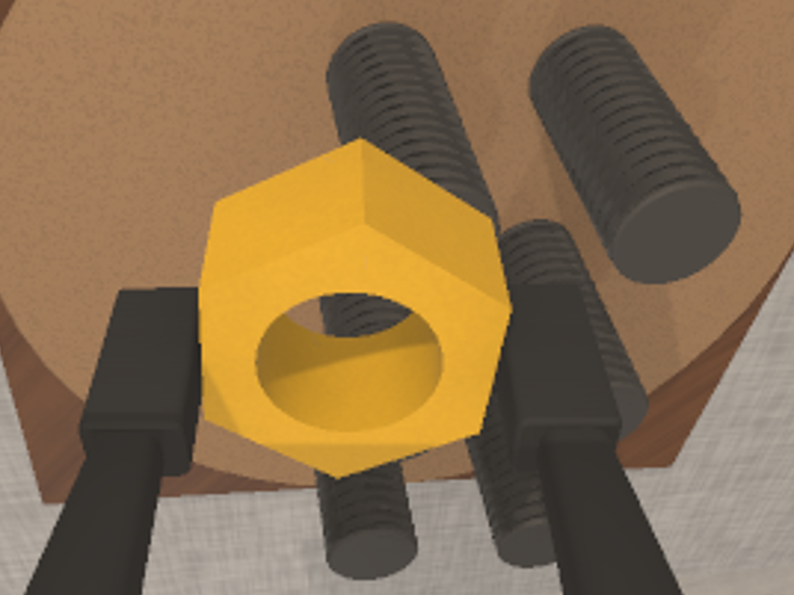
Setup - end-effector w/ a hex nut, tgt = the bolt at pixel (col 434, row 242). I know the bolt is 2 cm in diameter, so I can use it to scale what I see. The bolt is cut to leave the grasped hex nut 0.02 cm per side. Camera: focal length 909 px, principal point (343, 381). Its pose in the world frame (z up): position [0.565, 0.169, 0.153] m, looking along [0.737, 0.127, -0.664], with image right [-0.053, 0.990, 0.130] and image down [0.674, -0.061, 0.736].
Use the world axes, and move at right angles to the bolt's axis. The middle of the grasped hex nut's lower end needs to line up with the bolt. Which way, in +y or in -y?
+y
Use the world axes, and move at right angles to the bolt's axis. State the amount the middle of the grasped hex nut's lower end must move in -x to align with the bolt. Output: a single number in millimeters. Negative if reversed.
-7.2
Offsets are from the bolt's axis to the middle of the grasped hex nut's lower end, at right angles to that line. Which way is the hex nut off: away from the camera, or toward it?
toward
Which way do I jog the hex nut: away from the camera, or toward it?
away
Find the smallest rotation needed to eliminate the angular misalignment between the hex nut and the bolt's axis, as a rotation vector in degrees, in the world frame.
[-8, 4, 0]
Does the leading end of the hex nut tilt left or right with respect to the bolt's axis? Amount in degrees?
6 degrees right
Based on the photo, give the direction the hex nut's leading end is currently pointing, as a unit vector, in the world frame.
[0.08, 0.13, -0.99]
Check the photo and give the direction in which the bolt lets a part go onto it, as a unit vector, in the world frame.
[0.00, 0.00, -1.00]
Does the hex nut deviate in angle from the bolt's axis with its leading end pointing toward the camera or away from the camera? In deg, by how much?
6 degrees away
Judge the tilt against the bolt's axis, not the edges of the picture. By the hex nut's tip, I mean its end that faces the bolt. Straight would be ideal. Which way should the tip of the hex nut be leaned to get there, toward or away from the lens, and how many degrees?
Toward the lens, 6°
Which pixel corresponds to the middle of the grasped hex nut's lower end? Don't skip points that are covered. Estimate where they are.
(348, 274)
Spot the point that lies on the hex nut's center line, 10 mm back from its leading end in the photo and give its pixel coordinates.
(348, 326)
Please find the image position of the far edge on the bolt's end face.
(443, 288)
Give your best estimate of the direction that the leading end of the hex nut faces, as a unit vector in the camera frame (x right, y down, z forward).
[0.00, -0.68, 0.73]
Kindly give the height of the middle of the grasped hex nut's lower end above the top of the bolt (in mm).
14.0
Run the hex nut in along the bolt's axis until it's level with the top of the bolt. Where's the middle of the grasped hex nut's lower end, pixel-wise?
(334, 204)
